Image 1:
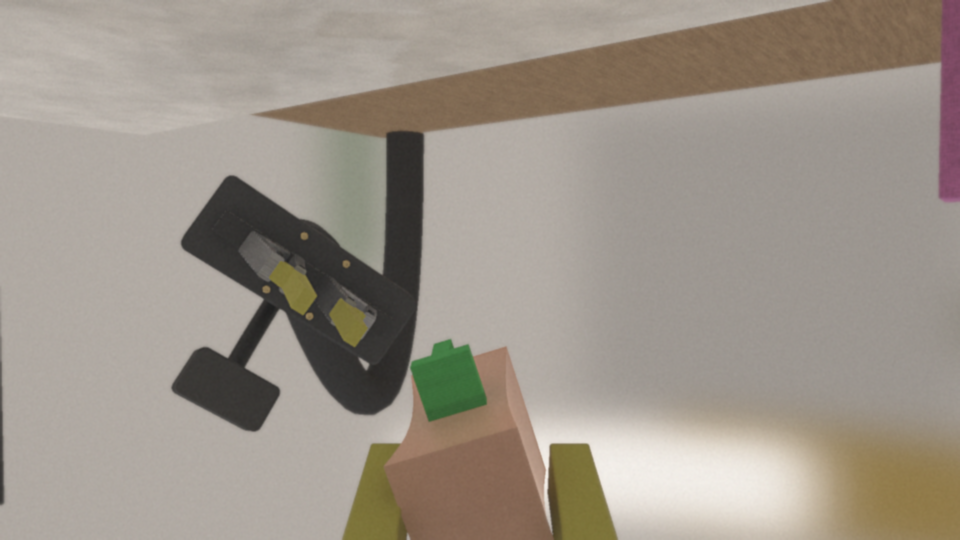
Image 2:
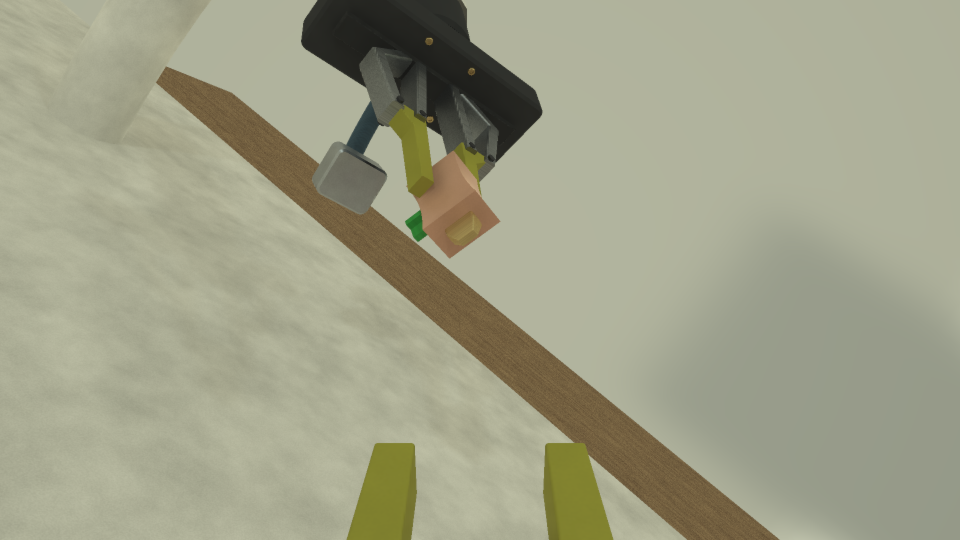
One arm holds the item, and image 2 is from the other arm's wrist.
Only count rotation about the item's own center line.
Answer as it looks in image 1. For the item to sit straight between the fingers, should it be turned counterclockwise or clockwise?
clockwise
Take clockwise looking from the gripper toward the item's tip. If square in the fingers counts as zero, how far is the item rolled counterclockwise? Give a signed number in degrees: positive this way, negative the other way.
+18
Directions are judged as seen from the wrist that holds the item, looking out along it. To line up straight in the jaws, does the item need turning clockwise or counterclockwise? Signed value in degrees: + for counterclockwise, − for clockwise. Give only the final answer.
-18
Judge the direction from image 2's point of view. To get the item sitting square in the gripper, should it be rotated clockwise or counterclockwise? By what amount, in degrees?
18° counterclockwise
